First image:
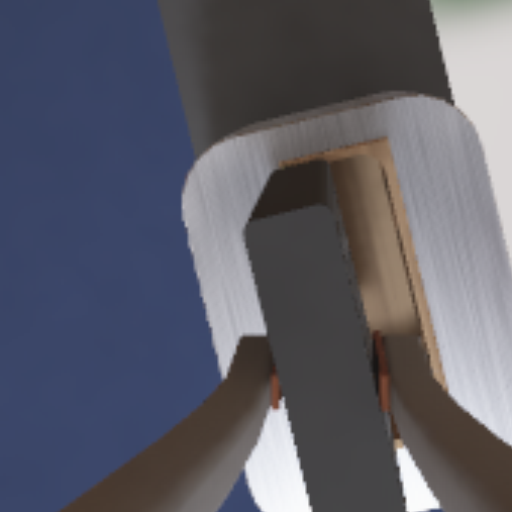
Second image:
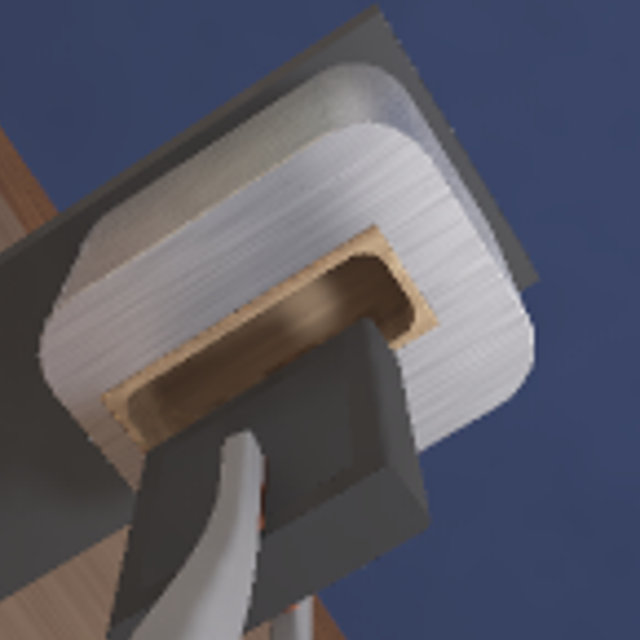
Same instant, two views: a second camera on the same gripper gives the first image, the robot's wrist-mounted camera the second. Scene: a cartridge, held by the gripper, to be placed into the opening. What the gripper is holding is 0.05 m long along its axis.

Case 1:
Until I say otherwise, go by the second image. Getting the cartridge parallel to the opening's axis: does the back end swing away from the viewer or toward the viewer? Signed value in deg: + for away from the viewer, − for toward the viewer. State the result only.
1
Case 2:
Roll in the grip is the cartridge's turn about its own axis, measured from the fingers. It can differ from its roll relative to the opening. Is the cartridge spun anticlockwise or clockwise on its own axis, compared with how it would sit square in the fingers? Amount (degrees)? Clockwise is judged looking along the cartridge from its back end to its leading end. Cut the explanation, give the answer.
Anticlockwise, 14 degrees
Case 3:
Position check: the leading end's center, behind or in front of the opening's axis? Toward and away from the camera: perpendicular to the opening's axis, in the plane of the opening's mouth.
Behind
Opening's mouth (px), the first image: (369, 299)
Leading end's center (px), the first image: (328, 289)
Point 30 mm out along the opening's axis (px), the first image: (379, 354)
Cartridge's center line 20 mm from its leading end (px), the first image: (329, 324)
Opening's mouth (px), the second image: (268, 362)
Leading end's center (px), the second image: (271, 410)
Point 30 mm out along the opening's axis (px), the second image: (263, 450)
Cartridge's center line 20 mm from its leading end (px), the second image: (269, 469)
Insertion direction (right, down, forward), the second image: [-0.05, -0.45, 0.89]
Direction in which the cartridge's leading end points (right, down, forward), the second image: [-0.06, -0.44, 0.89]
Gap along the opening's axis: 0.23 cm
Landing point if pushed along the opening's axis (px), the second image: (271, 404)
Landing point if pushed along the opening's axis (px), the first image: (328, 286)
